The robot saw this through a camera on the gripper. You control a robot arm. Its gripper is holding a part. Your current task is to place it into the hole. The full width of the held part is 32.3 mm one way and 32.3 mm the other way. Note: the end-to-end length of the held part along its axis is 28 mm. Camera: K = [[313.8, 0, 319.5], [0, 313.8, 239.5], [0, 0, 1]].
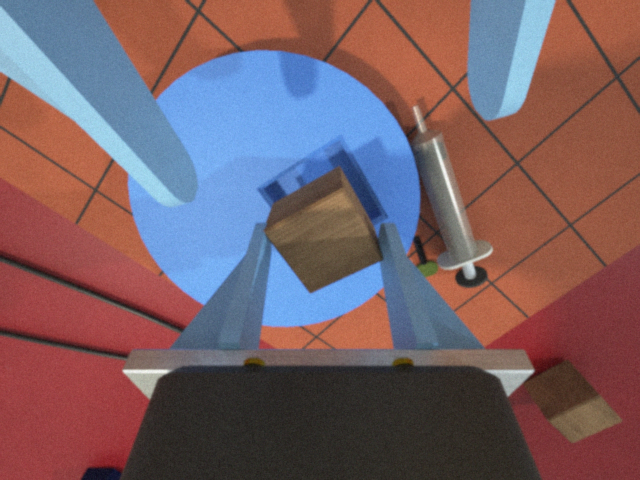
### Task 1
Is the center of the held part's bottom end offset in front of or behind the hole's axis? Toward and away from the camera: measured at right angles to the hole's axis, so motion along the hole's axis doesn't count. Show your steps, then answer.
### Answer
Leading end at (324, 215), hole at (323, 203)
Gap along the axis ≈ 6.7 mm
Pushed straight in, it lands at (324, 209)
Its miss has a component of 6.2 px away from the viewer
Scale that way ≈ 2.08 px/mm
Offset = 6.2 / 2.08 = 3.0 mm
Final answer: Behind
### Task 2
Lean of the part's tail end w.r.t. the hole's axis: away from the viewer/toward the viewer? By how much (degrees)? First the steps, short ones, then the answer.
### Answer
If it were straight, the part would be seen about 22° from end-on
It's seen about 24° from end-on
Its tail end leans 24 - 22 = 2° away from the viewer, so its leading end points toward the viewer
Final answer: 2 deg away
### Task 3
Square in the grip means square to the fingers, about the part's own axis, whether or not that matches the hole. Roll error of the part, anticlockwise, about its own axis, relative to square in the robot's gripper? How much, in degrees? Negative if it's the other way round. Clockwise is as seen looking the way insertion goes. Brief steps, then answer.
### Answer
Across its leading end, its midline runs from (295, 230) to (355, 198)
Square in the fingers, that would run from (289, 214) to (359, 215)
So it's rolled about 30° anticlockwise
Final answer: 30
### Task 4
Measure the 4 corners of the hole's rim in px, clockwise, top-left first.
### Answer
(262, 189), (339, 140), (383, 216), (310, 255)
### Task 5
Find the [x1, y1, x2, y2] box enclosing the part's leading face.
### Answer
[276, 168, 371, 255]
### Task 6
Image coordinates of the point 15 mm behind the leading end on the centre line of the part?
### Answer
(324, 230)
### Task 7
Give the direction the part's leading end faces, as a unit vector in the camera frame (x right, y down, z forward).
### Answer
[0.01, -0.49, 0.87]
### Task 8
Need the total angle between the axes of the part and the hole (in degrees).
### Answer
3
